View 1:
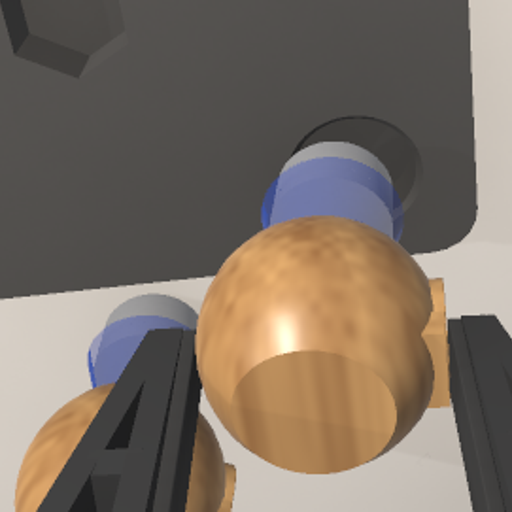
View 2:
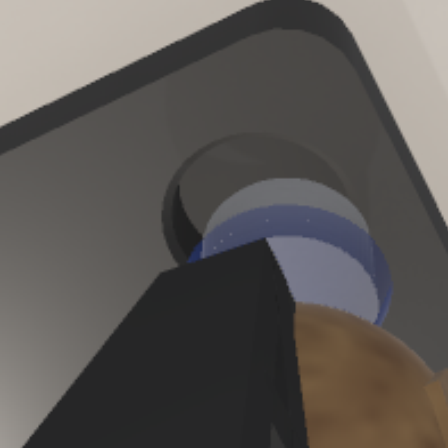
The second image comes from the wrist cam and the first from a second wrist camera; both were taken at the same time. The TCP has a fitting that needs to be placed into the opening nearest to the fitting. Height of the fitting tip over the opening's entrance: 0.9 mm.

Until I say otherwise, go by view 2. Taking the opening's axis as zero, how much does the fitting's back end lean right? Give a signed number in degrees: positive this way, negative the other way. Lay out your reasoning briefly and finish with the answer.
Tip at (287, 245)
10 mm back along its center line: (287, 304)
If it were straight, that would be at (284, 297)
The difference has a component of 3.4 px right
At about 10.01 px/mm, that's 3.4 / 10.01 = 0.3 mm
Its back end leans asin(0.3 / 10) = 2° that way, so its tip points left
Final answer: 2

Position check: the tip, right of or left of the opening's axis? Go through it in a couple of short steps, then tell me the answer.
Tip at (287, 245), opening at (261, 222)
Gap along the axis ≈ 0.9 mm
Pushed straight in, it lands at (287, 241)
Its miss has a component of 27.6 px right
Scale that way ≈ 9.29 px/mm
Offset = 27.6 / 9.29 = 3.0 mm
Final answer: right

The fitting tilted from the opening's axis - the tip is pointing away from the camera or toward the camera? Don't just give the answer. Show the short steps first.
If it were straight, the fitting would be seen about 31° from end-on
It's seen about 36° from end-on
Its back end leans 36 - 31 = 5° away from the camera, so its tip points toward the camera
Final answer: toward

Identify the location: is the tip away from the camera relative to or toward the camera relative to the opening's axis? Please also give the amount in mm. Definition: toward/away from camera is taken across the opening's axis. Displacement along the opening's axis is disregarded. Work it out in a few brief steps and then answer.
View 2: tip at (287, 245), opening at (261, 222)
View 1: tip at (335, 188), opening at (355, 175)
Let g be the gap along the axis, d the offset away from view 2's camera, and s the offset to the right in view 2
s ≈ 3.0 mm
In view 2 it looks 2.2 mm out along the axis: 0.5 g + 0.87 d - 0.02 s = 2.2
In view 1 it looks 1.8 mm out along the axis: 0.54 g - 0.42 d + 0.73 s = 1.8
Solving: g = 0.9 mm, d = 2.1 mm
Final answer: 2.1 mm away
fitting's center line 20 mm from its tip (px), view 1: (327, 268)
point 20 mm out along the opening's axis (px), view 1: (362, 253)
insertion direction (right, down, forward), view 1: [-0.05, -0.42, 0.90]
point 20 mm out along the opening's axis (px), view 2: (250, 331)
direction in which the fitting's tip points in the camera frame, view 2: [-0.01, -0.57, 0.82]
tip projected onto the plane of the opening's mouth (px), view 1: (335, 185)

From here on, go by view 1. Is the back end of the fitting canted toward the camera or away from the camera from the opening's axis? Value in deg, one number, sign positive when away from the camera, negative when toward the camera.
0
